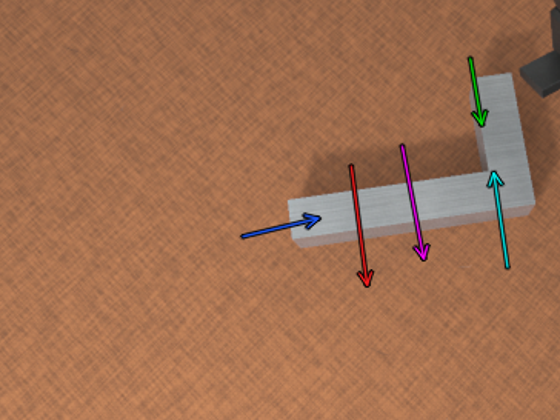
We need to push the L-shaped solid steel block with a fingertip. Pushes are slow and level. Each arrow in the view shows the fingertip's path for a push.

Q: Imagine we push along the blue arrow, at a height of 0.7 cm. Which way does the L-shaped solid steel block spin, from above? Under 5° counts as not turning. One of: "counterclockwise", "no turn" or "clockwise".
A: no turn
